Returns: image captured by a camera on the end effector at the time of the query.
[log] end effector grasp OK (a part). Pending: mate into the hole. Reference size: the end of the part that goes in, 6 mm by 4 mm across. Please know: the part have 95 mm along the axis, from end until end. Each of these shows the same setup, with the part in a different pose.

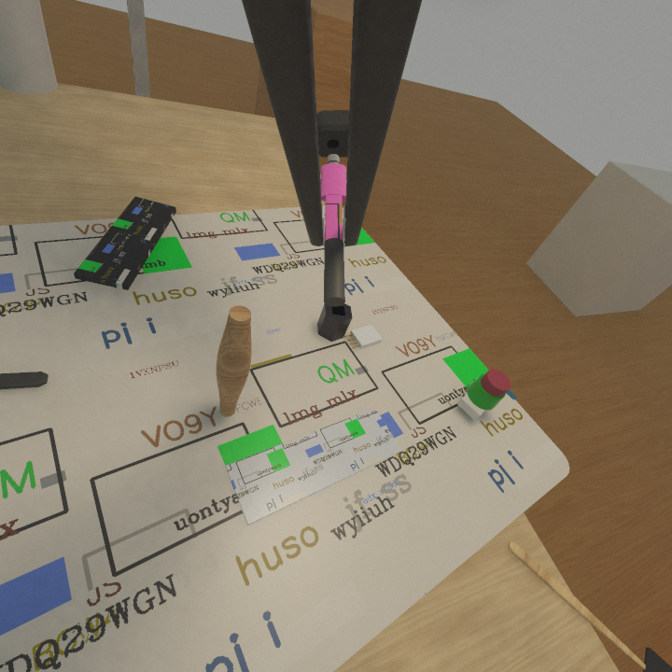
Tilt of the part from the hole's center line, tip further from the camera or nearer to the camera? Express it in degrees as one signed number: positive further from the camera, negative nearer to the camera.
0.0
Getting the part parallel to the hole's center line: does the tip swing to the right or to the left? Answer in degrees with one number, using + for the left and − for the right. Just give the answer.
0.0
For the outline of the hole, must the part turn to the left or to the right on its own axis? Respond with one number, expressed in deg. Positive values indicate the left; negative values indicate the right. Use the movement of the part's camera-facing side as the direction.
0.0
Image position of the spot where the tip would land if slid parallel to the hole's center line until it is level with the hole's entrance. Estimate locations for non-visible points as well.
(333, 144)
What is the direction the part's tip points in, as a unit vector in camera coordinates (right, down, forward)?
[-0.01, -0.86, 0.51]

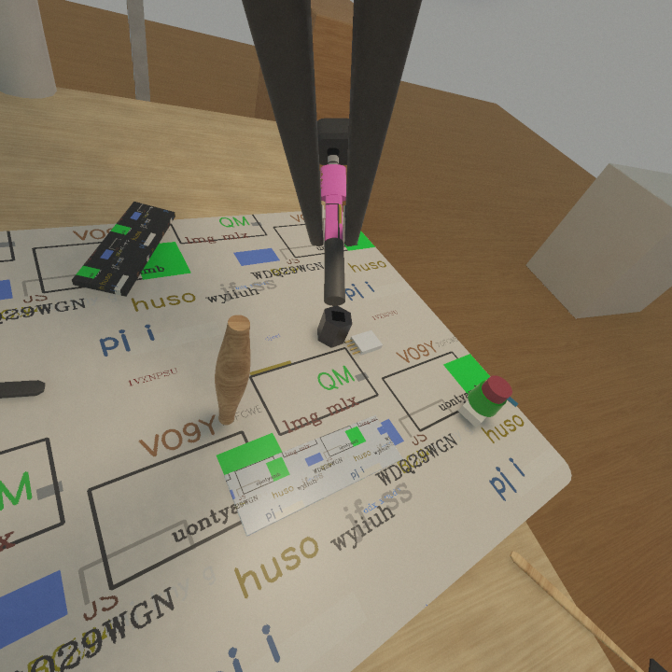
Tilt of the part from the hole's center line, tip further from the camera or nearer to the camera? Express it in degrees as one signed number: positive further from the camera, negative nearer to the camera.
0.4
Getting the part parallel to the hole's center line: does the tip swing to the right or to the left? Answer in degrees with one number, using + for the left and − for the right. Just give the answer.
-0.1
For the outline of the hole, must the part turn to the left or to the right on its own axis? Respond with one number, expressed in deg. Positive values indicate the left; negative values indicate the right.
0.0
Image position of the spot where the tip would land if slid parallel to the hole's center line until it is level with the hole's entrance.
(333, 151)
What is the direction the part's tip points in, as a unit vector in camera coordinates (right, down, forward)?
[-0.01, -0.85, 0.52]

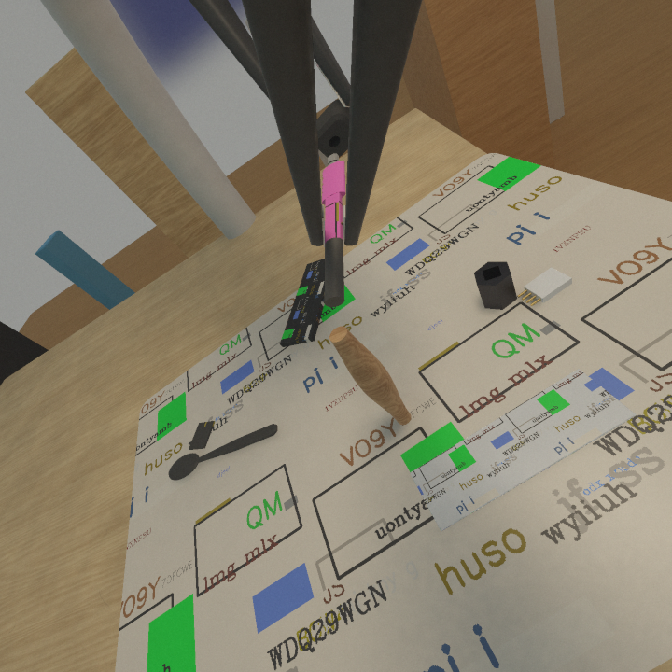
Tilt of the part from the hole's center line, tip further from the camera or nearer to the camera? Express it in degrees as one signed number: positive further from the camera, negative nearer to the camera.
0.0
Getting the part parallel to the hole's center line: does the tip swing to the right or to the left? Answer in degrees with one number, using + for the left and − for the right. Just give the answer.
-1.6
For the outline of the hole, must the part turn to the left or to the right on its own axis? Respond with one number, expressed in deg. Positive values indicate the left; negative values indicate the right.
16.4
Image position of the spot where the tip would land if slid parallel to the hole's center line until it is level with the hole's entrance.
(333, 147)
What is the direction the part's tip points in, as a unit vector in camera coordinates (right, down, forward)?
[-0.01, -0.86, 0.51]

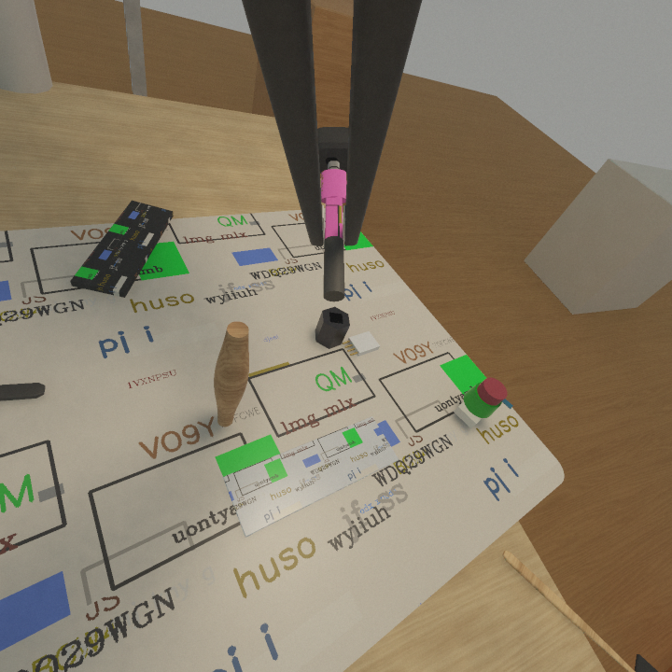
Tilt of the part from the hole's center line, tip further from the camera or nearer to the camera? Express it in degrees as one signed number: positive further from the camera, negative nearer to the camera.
4.9
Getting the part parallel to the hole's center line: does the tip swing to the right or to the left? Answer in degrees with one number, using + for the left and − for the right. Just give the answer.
0.2
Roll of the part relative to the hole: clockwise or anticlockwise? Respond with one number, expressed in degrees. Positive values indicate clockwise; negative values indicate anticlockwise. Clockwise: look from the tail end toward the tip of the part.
-0.6
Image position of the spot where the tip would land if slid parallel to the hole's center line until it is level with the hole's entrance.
(333, 160)
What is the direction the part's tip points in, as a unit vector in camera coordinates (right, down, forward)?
[0.00, -0.82, 0.57]

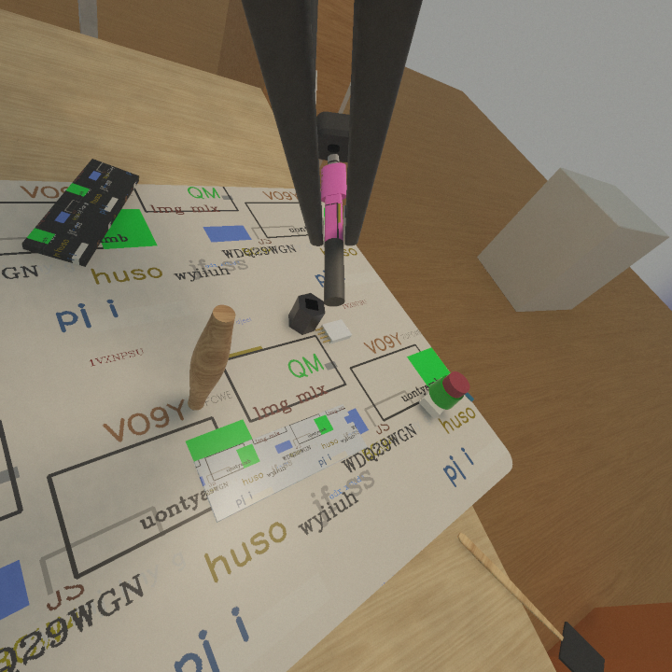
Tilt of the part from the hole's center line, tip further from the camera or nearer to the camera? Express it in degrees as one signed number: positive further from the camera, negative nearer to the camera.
3.7
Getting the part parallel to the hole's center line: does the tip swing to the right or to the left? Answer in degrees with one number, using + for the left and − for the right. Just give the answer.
0.4
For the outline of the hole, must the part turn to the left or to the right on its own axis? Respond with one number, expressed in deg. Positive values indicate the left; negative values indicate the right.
-20.1
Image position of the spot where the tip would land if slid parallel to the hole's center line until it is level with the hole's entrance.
(333, 151)
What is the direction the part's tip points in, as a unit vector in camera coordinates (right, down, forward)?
[-0.01, -0.86, 0.51]

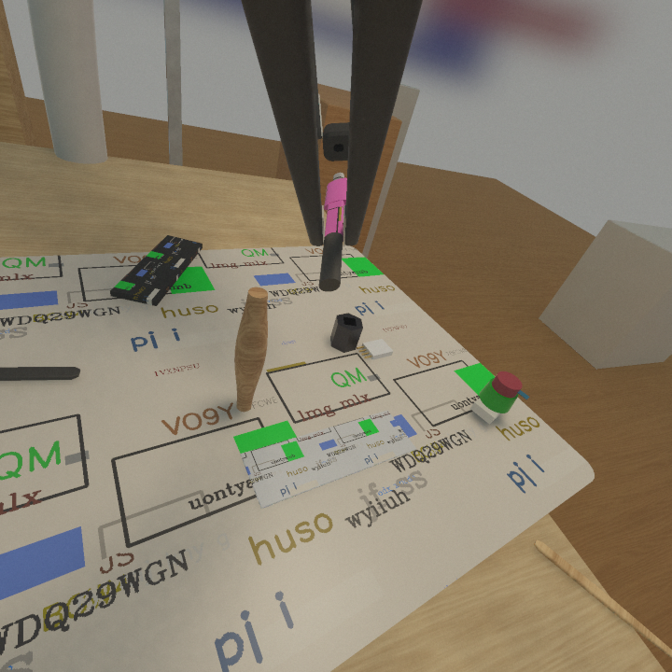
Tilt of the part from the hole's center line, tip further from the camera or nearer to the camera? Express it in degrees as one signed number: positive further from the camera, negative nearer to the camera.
1.2
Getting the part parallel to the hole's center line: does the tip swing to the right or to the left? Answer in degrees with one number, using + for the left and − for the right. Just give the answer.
2.4
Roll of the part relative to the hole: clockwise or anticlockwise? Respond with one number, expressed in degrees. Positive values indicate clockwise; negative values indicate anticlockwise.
-15.6
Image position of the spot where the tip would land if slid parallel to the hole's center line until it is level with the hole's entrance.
(338, 141)
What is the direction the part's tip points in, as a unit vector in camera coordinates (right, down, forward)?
[0.04, -0.74, 0.67]

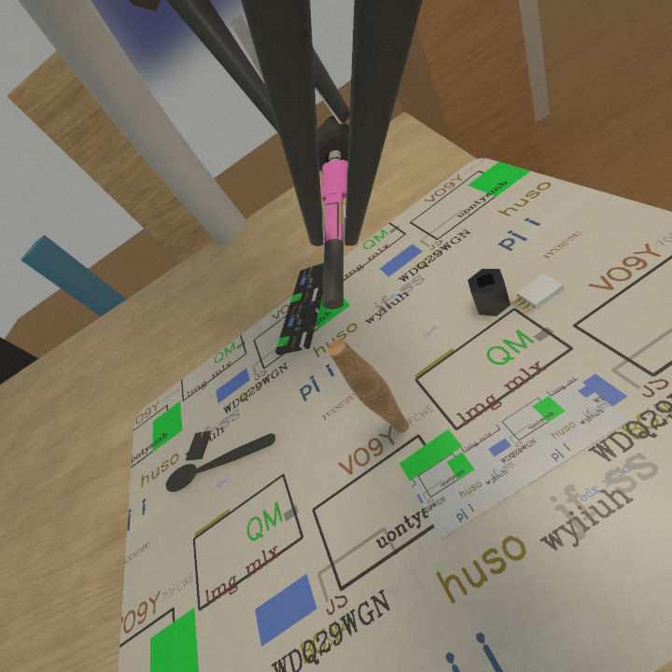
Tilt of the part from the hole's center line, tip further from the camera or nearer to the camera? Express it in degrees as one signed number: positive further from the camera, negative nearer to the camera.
-2.2
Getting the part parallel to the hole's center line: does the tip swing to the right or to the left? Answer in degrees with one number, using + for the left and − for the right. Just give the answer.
0.8
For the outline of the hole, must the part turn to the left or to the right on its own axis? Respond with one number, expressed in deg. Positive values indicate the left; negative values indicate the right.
32.9
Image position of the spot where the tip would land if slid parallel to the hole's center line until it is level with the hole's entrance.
(334, 150)
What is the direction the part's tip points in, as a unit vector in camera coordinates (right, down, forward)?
[0.01, -0.88, 0.48]

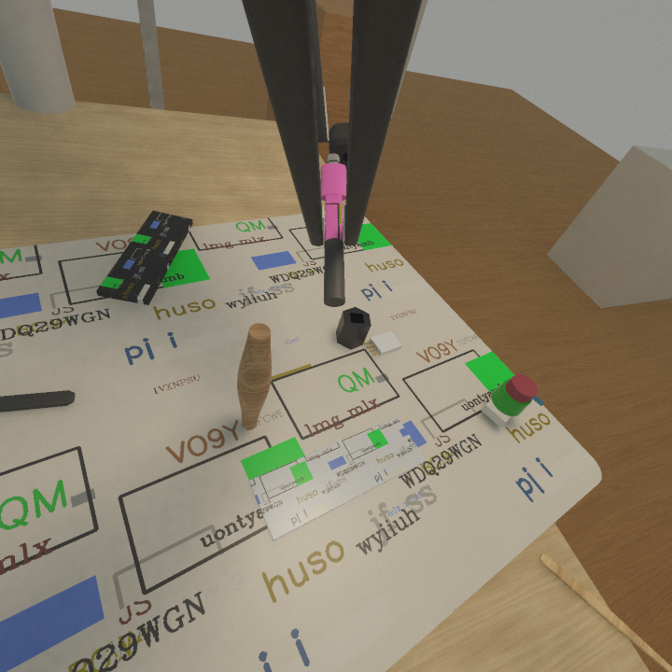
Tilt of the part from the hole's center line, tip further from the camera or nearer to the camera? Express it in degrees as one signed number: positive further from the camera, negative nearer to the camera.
0.0
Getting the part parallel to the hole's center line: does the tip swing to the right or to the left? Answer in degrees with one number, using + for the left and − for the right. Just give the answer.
0.0
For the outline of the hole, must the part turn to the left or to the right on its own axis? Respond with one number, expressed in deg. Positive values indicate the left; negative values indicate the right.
3.1
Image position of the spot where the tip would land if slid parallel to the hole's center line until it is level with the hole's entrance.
(333, 154)
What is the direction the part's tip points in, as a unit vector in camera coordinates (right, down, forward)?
[-0.01, -0.86, 0.51]
